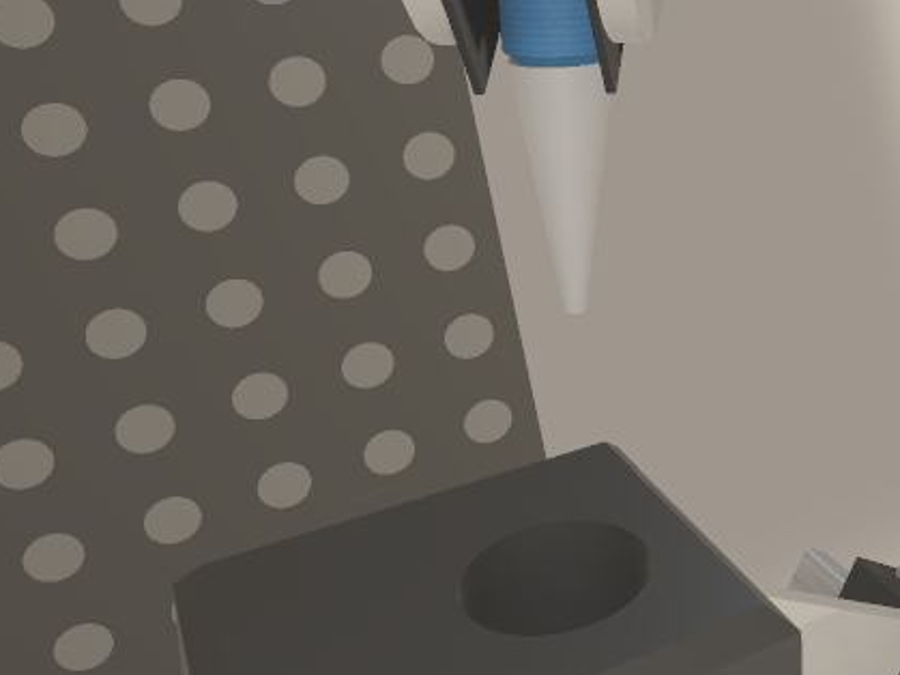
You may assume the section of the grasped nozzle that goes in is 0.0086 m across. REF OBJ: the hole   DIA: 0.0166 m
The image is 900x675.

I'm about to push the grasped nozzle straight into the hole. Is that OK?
Yes. It's lined up and straight, so guide it straight in.
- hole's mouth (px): (556, 573)
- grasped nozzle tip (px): (575, 310)
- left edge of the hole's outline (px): (457, 588)
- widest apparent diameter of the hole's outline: 197 px
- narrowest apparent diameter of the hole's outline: 110 px
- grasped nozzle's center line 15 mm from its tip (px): (566, 142)
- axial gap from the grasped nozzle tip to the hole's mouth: 23 mm
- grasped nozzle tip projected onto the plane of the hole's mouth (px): (587, 552)
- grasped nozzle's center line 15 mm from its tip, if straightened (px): (567, 142)
